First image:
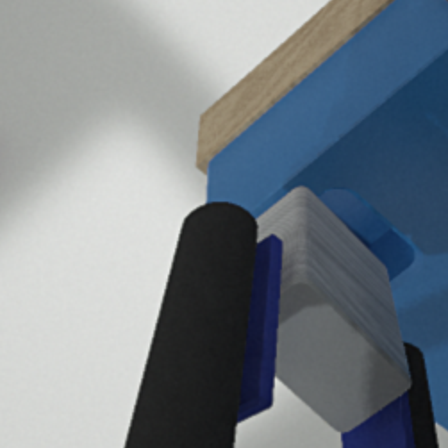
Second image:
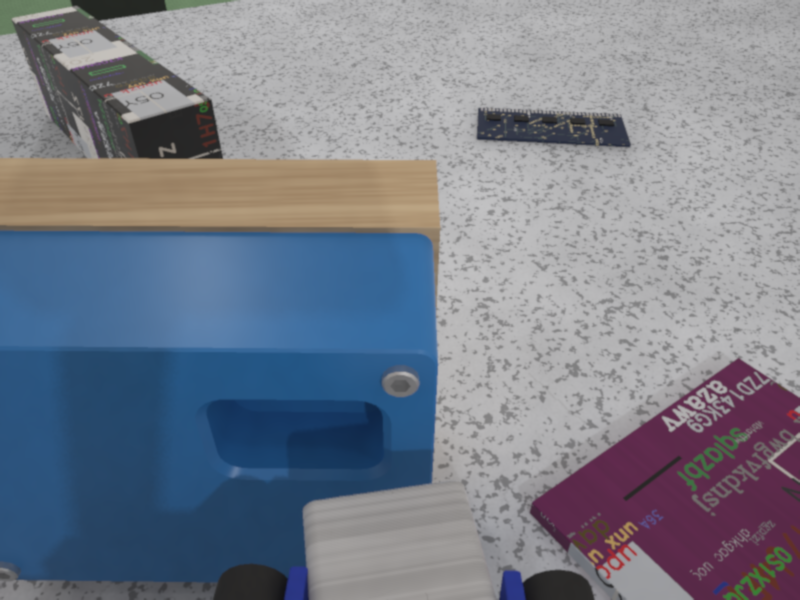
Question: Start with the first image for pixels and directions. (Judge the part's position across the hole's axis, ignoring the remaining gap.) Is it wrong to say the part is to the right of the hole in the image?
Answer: Yes

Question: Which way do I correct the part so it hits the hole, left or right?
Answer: right

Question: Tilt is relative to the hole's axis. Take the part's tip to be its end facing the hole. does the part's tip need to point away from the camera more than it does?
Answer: no

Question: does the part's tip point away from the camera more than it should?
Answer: yes

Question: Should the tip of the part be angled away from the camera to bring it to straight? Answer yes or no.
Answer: no

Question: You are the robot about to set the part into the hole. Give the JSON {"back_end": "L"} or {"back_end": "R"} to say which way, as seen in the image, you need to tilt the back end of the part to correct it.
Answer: {"back_end": "R"}

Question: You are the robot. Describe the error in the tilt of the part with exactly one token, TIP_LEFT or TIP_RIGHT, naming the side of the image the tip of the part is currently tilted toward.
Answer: TIP_RIGHT

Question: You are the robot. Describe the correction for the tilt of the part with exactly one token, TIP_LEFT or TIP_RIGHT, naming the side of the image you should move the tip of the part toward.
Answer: TIP_LEFT

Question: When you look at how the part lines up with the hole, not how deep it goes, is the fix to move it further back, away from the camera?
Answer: Yes

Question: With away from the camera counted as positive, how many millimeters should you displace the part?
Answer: 13.6 mm

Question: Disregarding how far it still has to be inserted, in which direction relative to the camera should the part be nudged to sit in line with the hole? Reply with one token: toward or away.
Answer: away
